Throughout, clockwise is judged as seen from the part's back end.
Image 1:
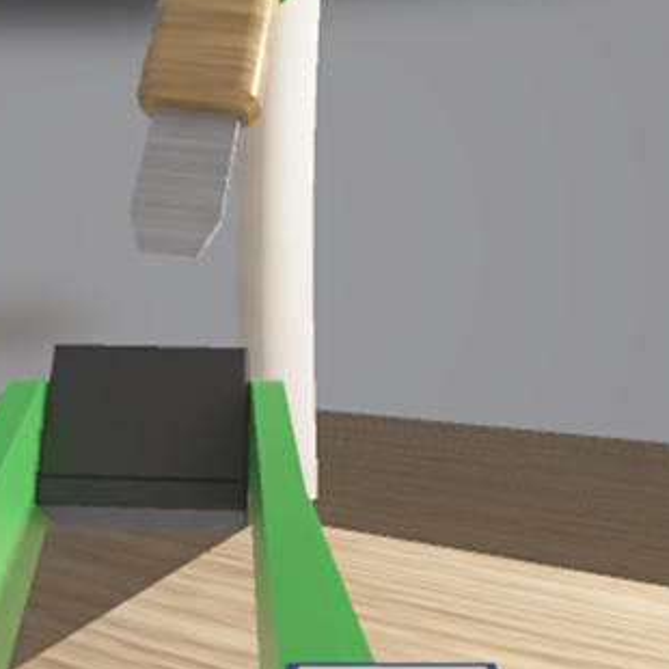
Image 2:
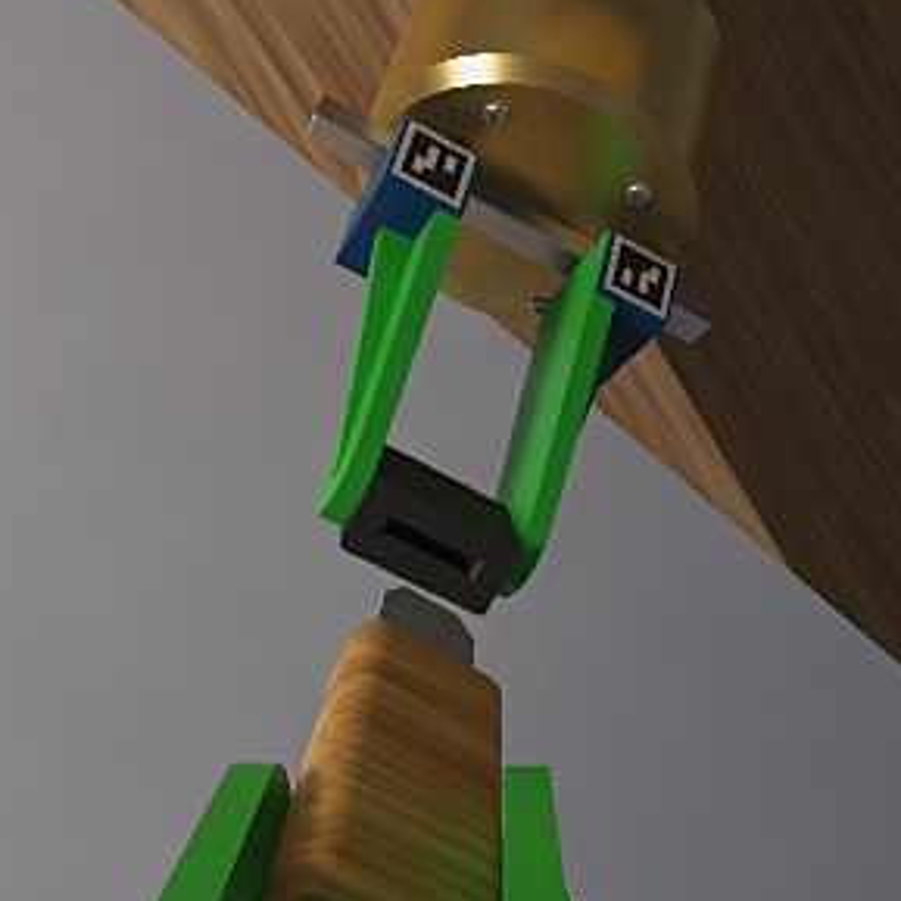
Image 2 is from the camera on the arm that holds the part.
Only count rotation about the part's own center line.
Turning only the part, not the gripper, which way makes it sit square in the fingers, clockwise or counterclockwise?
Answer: Counterclockwise
